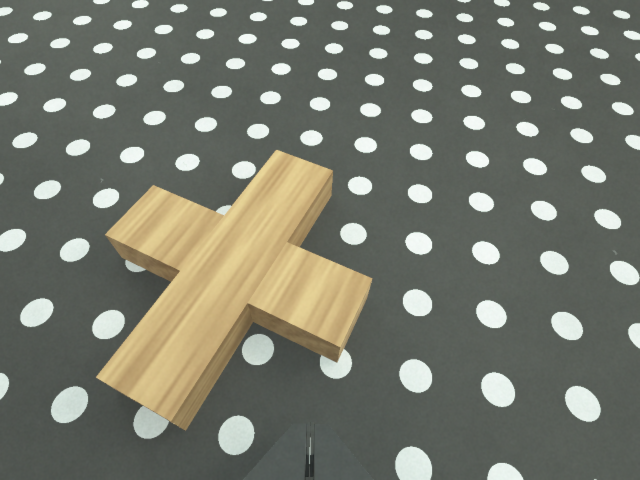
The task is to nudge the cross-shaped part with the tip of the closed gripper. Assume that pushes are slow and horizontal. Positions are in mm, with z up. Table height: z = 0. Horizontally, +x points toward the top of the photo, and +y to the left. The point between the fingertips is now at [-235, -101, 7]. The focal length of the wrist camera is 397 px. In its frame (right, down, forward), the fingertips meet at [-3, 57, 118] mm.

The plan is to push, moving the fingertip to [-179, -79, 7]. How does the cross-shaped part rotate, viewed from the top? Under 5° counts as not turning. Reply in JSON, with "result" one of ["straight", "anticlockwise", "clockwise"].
{"result": "anticlockwise"}

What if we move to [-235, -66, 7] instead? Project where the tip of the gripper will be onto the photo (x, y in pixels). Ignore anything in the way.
[192, 431]

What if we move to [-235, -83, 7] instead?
[250, 431]

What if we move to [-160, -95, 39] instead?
[295, 171]

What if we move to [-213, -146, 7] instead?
[447, 359]

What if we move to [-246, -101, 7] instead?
[309, 475]
